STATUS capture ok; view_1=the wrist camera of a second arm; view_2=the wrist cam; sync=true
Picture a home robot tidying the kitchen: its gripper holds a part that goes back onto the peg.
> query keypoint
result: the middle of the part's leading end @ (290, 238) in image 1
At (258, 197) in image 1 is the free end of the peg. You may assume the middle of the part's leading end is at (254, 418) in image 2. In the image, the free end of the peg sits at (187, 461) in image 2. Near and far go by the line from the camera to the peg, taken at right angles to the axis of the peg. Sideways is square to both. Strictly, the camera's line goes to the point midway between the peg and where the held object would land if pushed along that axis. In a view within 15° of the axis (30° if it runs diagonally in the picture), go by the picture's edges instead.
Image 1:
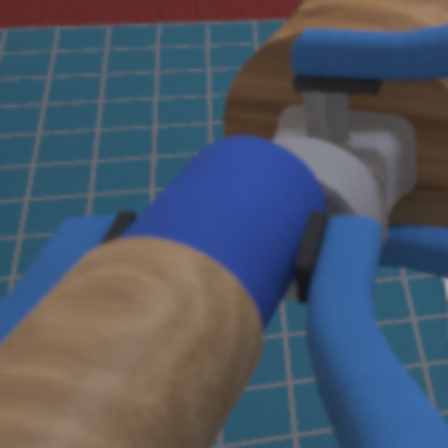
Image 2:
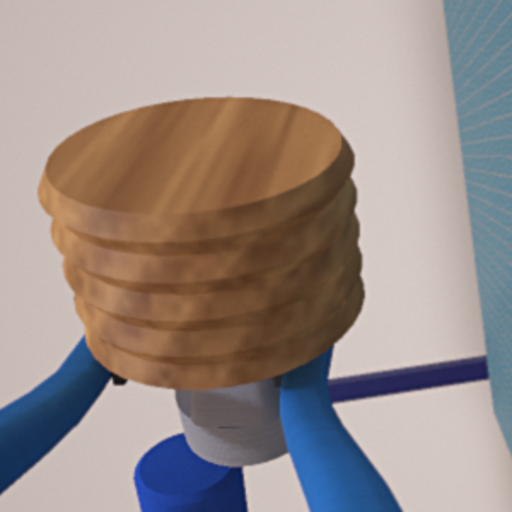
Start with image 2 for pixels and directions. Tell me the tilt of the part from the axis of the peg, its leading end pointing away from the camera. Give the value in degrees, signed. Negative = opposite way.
1
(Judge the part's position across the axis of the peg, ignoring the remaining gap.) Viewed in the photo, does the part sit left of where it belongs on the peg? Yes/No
No
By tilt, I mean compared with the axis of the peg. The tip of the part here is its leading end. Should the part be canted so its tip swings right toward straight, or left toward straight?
Left
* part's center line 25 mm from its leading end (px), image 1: (339, 163)
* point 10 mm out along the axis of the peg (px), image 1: (281, 166)
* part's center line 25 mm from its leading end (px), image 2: (235, 322)
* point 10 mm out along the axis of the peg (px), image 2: (181, 426)
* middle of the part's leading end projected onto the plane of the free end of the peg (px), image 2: (258, 459)
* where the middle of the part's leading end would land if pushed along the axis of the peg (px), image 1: (264, 277)
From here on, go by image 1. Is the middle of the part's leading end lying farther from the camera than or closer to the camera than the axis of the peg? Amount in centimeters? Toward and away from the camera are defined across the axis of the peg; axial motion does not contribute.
1.25 cm farther
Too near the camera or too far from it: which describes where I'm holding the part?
Too far from it.
